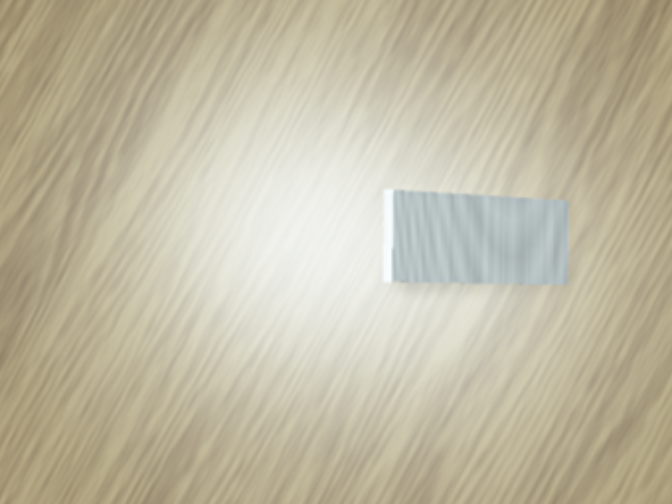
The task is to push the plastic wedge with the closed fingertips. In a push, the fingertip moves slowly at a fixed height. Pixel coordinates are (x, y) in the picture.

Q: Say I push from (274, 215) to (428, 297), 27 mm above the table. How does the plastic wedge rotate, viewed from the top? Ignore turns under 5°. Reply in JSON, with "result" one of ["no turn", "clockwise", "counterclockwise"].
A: {"result": "counterclockwise"}
